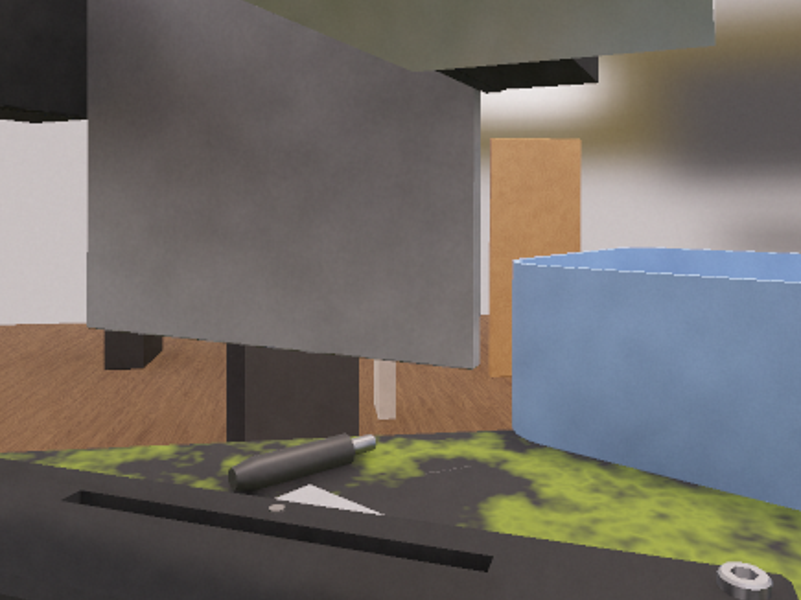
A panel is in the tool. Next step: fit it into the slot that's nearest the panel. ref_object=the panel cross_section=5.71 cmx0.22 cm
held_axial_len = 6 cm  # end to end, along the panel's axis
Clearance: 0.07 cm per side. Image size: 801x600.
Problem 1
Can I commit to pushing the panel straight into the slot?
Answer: No. Turn the panel 6.7° counterclockwise, as seen from its top. Then slide it straight in.

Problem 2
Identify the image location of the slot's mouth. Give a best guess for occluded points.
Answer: (258, 526)

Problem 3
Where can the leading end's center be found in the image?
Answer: (258, 344)

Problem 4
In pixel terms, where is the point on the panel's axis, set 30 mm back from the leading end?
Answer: (259, 103)

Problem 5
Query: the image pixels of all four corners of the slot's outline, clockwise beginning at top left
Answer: (60, 500), (80, 490), (493, 556), (487, 572)

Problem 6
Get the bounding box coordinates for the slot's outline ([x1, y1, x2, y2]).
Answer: [60, 490, 493, 572]

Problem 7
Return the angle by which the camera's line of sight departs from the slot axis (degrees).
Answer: 65.5°

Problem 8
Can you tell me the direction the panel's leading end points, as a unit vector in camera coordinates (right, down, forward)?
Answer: [0.00, 1.00, 0.00]

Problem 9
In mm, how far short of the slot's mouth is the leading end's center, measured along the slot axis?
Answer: 22.6 mm

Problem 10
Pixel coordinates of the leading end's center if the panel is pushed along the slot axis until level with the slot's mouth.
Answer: (258, 526)

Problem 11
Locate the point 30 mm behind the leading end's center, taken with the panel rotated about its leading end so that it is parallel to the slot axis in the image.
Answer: (258, 103)
